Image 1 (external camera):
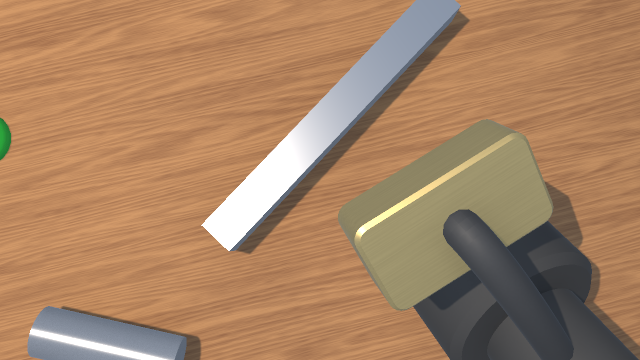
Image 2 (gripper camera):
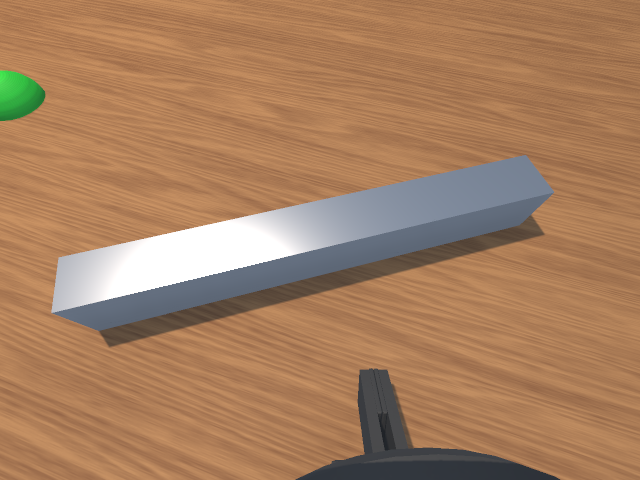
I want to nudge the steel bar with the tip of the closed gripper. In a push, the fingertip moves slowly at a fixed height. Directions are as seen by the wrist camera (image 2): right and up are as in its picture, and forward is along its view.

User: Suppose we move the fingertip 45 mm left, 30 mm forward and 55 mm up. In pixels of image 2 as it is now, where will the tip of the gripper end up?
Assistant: (259, 232)

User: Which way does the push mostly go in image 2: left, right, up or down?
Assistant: up

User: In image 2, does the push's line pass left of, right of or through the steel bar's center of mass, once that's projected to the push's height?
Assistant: Left of it

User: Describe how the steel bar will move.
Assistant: It slides, and turns clockwise by about 15° (seen from above).

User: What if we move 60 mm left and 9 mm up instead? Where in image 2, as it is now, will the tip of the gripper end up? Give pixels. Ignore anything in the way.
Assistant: (202, 360)
